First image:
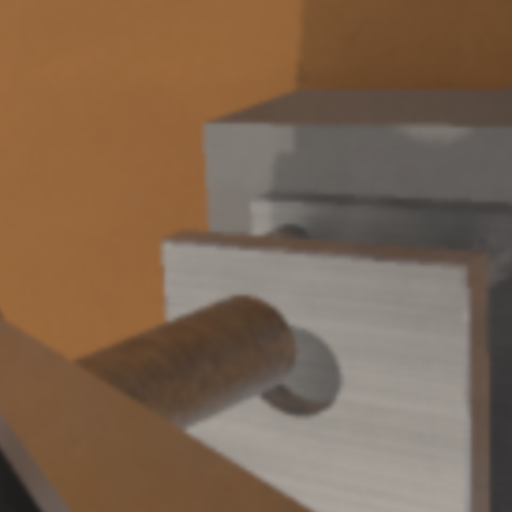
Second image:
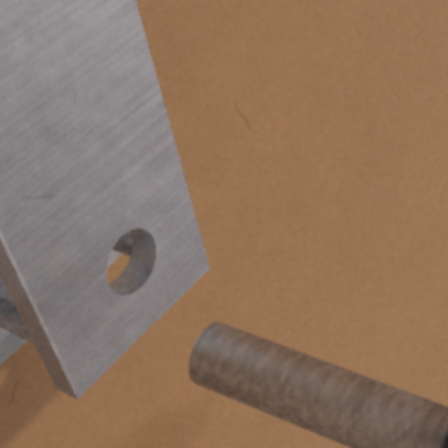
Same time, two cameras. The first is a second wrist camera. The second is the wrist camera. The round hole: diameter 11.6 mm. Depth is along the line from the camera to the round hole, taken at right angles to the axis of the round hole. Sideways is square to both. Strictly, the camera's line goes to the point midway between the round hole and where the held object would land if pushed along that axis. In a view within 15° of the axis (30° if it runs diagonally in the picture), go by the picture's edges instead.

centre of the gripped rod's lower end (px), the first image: (248,342)
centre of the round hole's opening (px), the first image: (292,370)
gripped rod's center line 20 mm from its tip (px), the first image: (137,391)
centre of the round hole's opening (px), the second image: (132,262)
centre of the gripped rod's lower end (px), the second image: (209,353)
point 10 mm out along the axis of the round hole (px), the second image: (177,280)
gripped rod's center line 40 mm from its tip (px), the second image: (435,441)
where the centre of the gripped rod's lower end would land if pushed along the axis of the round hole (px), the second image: (130,317)
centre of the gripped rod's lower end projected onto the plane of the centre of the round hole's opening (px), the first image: (325,300)
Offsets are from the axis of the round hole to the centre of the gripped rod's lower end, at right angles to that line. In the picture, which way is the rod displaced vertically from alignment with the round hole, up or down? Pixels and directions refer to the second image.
Down
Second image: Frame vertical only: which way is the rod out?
Toward the bottom
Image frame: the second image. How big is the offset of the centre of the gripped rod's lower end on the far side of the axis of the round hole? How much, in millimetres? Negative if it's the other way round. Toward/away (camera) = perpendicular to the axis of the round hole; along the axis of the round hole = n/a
+5.4
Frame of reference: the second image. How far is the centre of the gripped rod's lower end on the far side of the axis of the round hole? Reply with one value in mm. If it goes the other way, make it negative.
+5.4
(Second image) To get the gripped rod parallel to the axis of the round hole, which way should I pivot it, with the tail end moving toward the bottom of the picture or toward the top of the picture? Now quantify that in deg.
down, 2 degrees
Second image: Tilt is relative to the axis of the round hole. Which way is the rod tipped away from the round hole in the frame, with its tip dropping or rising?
dropping
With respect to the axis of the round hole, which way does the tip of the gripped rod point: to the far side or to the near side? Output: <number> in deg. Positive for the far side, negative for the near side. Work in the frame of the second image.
-3
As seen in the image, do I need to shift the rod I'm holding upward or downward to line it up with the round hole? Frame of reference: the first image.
downward
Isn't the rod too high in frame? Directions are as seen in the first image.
Yes
